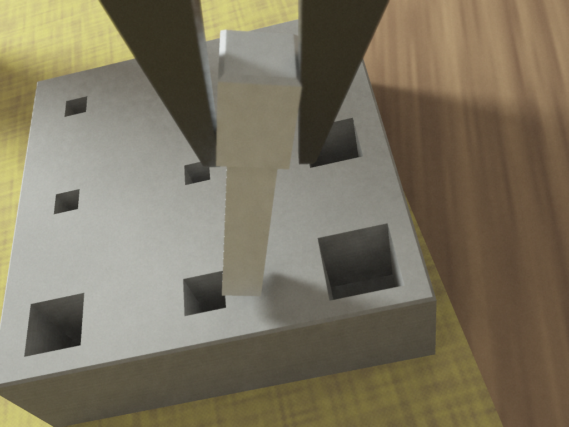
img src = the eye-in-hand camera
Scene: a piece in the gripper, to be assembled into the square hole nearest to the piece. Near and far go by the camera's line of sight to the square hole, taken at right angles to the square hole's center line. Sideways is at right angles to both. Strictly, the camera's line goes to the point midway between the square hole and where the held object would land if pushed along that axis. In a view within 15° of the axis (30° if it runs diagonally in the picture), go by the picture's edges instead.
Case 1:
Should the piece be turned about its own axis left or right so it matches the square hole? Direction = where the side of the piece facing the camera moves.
Right
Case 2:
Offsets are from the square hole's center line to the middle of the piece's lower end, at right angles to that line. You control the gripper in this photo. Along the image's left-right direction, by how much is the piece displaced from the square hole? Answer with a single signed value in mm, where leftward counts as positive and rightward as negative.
-10.2 mm
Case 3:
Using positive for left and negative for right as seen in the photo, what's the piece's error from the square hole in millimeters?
-10.2 mm
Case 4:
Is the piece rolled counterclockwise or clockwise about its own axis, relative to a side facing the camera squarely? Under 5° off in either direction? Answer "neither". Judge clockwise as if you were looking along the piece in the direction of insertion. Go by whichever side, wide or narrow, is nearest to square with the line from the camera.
neither
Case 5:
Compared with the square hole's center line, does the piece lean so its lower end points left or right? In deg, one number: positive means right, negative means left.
-16.1
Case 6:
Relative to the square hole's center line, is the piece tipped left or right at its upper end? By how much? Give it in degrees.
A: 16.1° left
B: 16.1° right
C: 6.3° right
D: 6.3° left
B
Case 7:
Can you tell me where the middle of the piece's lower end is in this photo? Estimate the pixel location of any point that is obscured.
(241,280)
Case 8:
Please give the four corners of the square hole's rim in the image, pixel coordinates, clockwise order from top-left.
(183,279), (223,270), (226,307), (184,316)
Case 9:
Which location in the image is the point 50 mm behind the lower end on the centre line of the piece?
(252,146)
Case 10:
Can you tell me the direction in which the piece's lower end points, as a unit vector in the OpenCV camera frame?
[-0.10, 0.62, 0.78]
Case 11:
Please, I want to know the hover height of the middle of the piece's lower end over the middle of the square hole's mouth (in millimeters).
3.1 mm
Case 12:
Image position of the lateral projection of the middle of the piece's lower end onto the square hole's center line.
(200,287)
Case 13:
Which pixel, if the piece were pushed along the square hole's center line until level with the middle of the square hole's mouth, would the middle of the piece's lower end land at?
(244,285)
